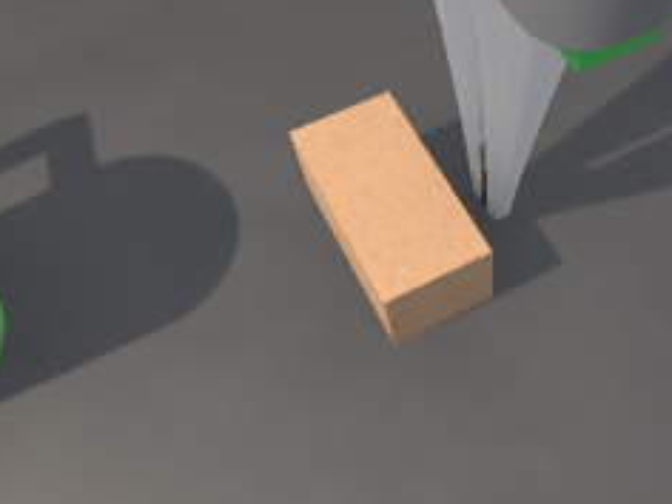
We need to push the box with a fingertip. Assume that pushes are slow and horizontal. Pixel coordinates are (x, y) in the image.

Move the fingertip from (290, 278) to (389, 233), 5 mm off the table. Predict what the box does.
It slides along with almost no turn.
